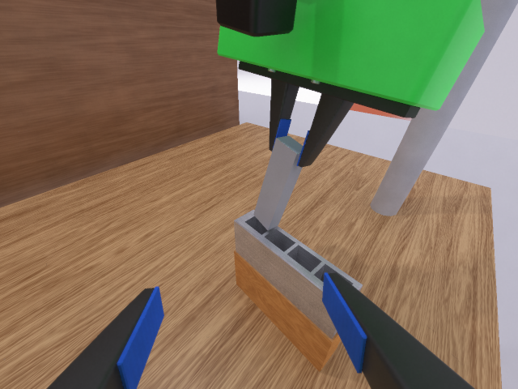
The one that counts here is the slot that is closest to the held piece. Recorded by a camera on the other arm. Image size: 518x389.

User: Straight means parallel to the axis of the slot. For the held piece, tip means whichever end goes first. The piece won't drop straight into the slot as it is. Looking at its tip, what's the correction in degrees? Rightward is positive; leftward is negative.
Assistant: +12.1°
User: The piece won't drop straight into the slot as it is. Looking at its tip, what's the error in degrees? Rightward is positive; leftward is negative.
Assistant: -12.1°
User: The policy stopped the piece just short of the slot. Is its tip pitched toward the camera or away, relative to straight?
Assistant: Its tip is pitched away from the camera.
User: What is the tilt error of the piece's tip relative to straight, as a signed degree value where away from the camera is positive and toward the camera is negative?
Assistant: +6.1°
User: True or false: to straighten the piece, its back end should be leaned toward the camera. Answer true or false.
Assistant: false
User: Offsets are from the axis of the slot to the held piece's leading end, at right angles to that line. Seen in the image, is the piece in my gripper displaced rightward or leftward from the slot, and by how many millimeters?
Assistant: Rightward, 6.6 mm
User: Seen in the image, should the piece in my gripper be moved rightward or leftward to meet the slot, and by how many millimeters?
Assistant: Leftward, 6.6 mm
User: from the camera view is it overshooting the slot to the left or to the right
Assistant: to the right
